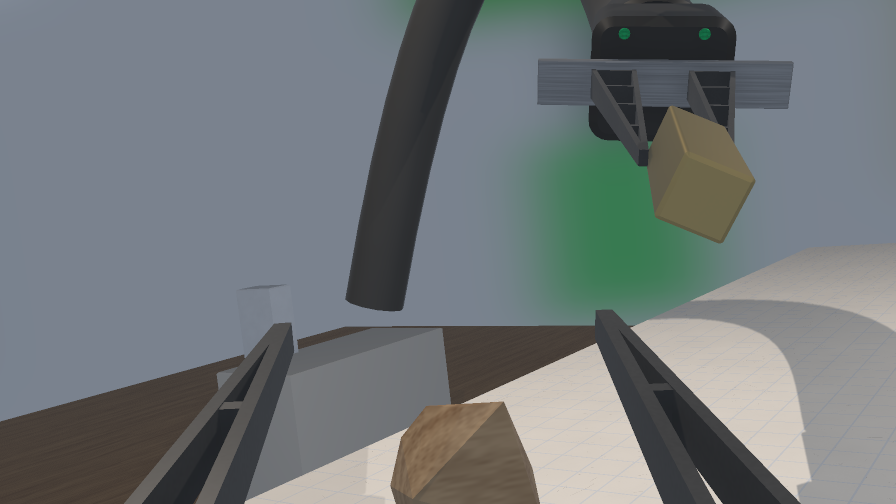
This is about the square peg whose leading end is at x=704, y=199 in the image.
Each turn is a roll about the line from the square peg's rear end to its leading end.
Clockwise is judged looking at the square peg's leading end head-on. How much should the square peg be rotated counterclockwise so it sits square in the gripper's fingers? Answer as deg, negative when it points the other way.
+21

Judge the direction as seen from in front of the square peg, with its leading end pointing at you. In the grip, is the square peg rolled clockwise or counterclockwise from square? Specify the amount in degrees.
Clockwise, 21°

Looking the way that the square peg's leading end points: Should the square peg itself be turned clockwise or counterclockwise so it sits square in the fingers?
Clockwise

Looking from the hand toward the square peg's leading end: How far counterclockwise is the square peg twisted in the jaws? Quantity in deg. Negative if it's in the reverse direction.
+21
